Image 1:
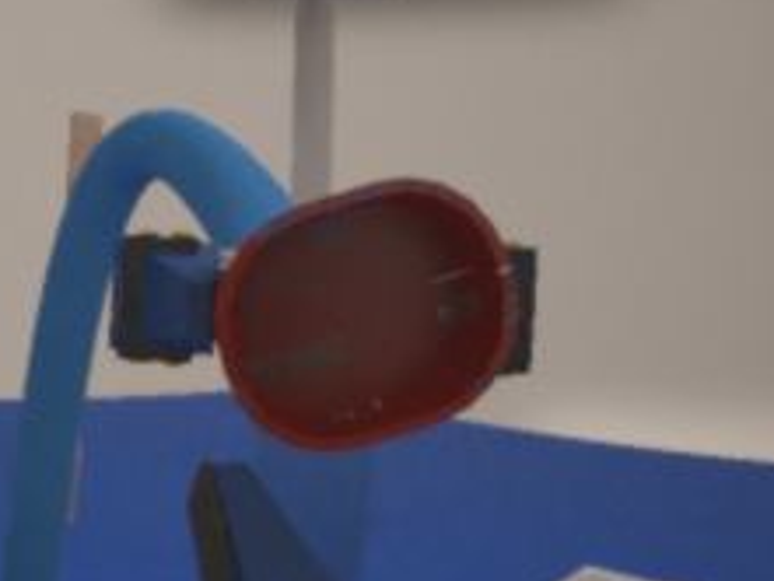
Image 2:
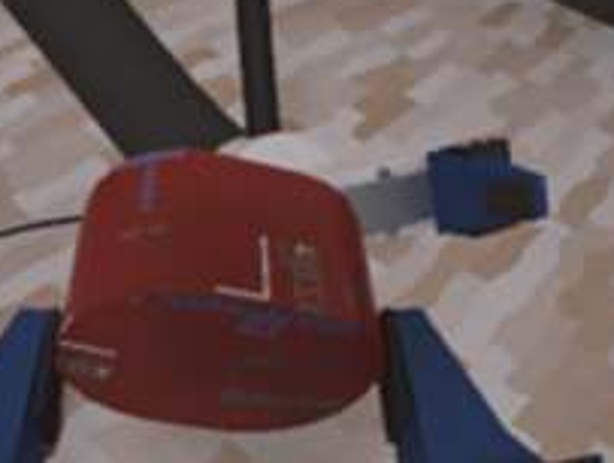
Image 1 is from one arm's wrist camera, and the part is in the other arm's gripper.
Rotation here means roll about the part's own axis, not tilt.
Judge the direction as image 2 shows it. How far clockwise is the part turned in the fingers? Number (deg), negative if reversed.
18
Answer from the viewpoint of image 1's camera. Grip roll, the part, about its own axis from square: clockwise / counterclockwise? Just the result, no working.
Counterclockwise
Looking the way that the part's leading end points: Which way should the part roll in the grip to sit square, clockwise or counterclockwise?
Counterclockwise
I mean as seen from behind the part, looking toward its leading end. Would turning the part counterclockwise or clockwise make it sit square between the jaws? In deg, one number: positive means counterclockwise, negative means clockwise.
18
